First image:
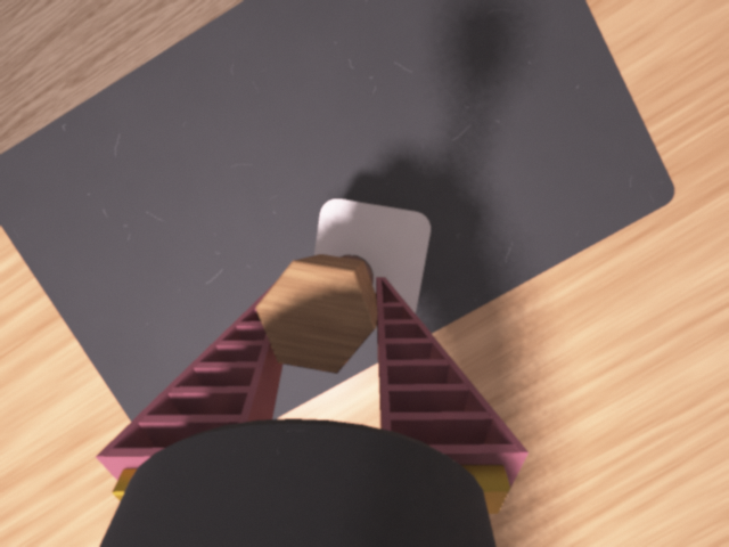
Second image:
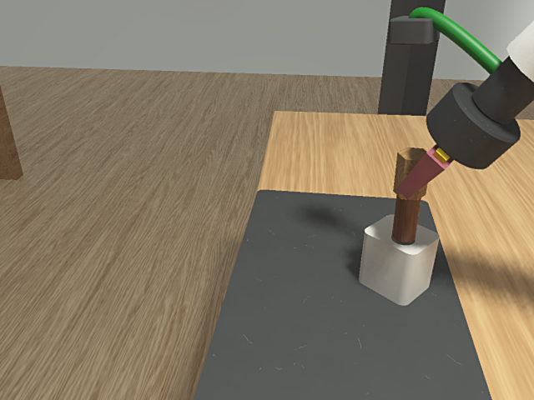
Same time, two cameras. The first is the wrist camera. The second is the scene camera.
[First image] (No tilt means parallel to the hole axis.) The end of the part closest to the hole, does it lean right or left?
It leans right.
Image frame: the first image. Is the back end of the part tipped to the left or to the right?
left
